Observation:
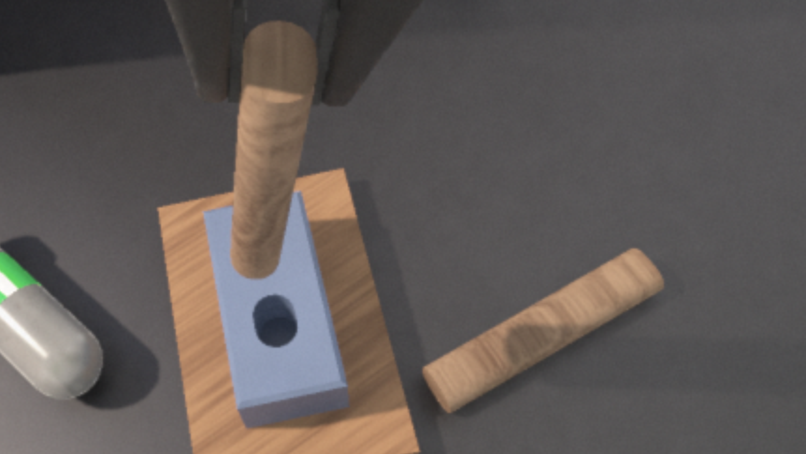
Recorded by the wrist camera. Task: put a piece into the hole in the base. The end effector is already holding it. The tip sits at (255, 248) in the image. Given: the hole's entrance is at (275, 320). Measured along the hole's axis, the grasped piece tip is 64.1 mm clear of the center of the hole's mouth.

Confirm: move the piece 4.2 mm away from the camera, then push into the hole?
Not yet. Swing the piece's rear end 8° left and 5° away from the camera, pivoting on its tip. Turn it 11° counterclockwise, as seen from its rear end. Then make that move, and push it straight in.
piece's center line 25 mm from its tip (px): (260, 208)
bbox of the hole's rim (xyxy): [252, 294, 297, 347]
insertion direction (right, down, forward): [0.11, 0.49, 0.86]
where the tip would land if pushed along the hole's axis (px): (277, 332)
